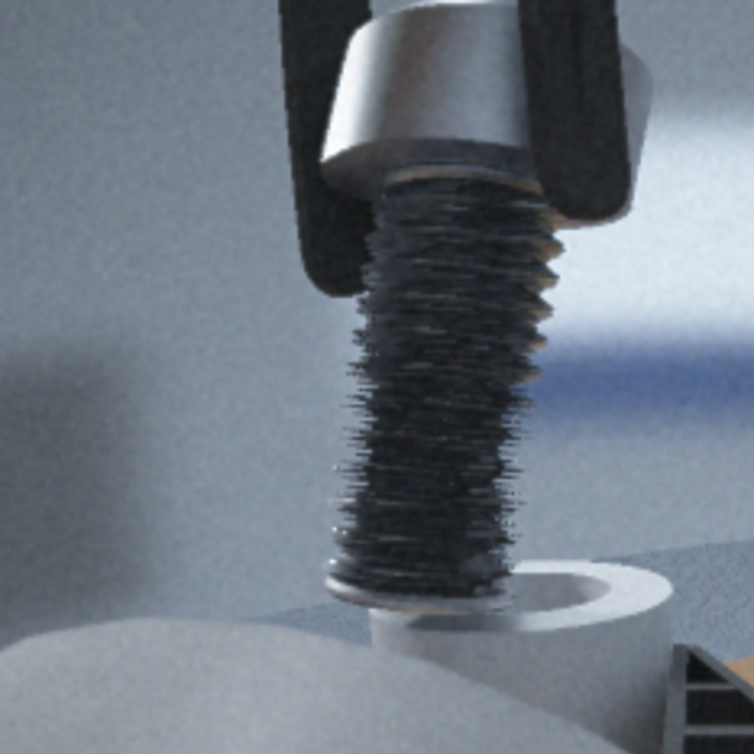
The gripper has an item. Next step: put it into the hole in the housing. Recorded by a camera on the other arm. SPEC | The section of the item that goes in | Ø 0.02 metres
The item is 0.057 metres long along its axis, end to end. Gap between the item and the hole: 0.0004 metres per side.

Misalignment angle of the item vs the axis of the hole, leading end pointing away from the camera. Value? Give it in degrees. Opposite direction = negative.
-4
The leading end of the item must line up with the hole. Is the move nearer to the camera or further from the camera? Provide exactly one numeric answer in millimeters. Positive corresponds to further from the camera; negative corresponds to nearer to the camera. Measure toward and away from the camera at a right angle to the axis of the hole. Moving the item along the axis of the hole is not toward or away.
11
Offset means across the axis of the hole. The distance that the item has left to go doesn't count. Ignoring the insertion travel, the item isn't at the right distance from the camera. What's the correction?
Move it farther from the camera.
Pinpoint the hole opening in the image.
(520, 591)
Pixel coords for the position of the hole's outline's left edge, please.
(429, 598)
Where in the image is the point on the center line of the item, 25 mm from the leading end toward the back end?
(448, 347)
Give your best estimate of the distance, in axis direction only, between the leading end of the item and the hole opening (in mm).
3 mm
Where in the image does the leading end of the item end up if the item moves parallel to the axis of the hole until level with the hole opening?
(420, 624)
